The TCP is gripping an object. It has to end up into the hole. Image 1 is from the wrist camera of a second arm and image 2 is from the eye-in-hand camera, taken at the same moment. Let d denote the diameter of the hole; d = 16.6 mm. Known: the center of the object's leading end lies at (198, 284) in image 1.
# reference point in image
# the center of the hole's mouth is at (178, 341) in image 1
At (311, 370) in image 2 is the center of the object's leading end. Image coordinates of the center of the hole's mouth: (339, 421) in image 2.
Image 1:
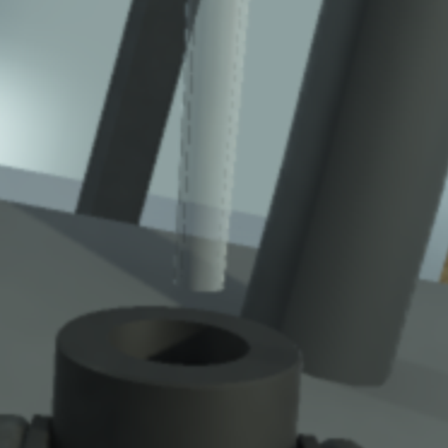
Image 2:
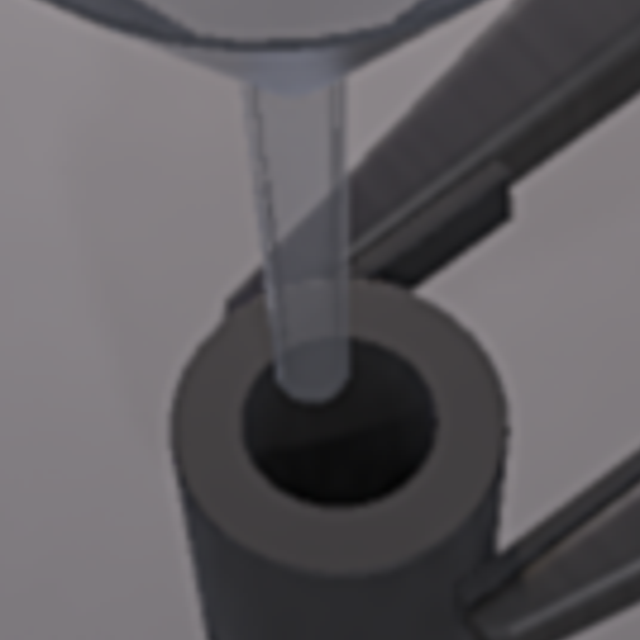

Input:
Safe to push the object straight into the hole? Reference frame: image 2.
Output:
Yes. It's lined up and straight, so guide it straight in.
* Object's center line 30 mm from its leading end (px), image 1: (216, 28)
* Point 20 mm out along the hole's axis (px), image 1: (188, 171)
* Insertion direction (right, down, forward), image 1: [-0.05, 0.99, 0.09]
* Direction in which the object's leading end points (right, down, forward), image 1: [-0.06, 0.99, 0.09]
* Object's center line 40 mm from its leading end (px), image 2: (290, 30)
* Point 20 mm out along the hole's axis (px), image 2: (333, 284)
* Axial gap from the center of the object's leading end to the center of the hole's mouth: 6.6 mm
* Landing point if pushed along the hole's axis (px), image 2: (314, 412)
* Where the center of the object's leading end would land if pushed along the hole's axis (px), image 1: (194, 339)
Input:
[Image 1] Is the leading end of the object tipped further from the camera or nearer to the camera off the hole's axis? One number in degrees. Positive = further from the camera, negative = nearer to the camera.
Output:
0
